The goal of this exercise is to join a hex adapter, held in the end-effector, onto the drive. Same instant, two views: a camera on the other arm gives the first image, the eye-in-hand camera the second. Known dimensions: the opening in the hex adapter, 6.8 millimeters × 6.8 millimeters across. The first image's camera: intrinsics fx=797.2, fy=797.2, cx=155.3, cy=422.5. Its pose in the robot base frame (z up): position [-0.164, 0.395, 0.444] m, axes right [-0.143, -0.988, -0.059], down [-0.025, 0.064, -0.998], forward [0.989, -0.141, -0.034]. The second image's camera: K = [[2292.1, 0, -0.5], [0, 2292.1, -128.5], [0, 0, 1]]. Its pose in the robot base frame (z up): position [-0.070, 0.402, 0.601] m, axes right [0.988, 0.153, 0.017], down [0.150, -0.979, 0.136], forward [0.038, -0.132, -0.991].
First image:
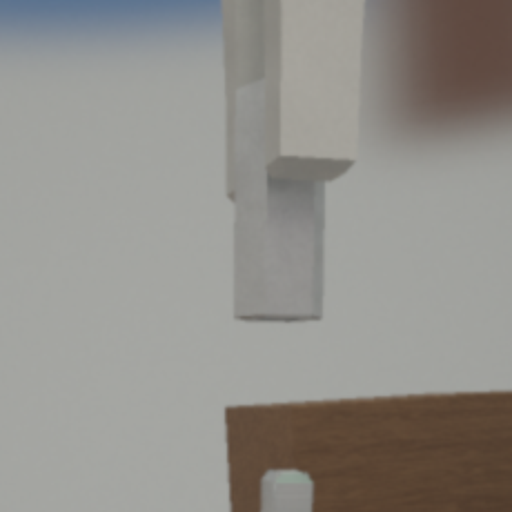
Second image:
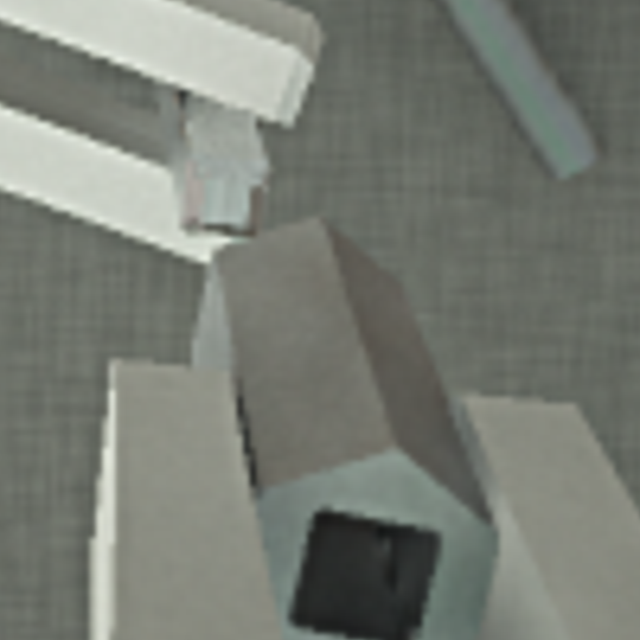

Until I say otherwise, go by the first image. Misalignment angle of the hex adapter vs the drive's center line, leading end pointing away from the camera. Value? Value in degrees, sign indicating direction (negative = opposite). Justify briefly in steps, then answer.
If it were straight, the hex adapter would be seen about 95° from end-on
It's seen about 94° from end-on
Its tail end leans 95 - 94 = 1° nearer to the camera, so its leading end points further from the camera
=> 1

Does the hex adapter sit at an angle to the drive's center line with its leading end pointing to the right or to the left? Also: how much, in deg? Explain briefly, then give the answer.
Leading end at (278, 319)
20 mm back along its center line: (280, 192)
If it were straight, that would be at (282, 192)
The difference has a component of 2.3 px to the left
At about 6.4 px/mm, that's 2.3 / 6.4 = 0.4 mm
Its tail end leans asin(0.4 / 20) = 1° that way, so its leading end points to the right
=> right, 1 degree

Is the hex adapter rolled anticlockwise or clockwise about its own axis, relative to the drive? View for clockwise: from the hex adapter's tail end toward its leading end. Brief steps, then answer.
Across its leading end, its midline runs from (236, 319) to (320, 320)
Matched to the drive, that would run from (237, 318) to (318, 320)
So it's rolled about 6° clockwise
=> clockwise
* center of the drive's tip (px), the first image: (287, 471)
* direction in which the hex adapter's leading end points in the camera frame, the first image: [0.00, 1.00, 0.06]
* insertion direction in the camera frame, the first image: [-0.03, 1.00, 0.04]
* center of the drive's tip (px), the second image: (226, 203)
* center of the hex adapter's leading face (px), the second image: (295, 316)
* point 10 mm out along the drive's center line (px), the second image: (237, 252)
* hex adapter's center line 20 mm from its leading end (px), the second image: (330, 447)
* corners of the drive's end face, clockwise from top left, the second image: (196, 168), (263, 174), (256, 238), (189, 231)
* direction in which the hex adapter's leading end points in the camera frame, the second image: [0.03, -0.19, 0.98]
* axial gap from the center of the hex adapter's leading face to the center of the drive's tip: 24.0 mm
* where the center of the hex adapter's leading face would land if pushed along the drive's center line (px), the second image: (260, 188)
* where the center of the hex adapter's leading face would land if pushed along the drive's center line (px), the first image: (273, 469)

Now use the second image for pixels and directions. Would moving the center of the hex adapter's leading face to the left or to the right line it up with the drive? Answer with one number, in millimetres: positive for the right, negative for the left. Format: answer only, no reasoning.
-2.8

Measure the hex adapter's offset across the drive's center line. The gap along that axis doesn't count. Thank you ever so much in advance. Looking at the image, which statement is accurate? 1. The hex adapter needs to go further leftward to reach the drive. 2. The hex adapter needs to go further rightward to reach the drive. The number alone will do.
1
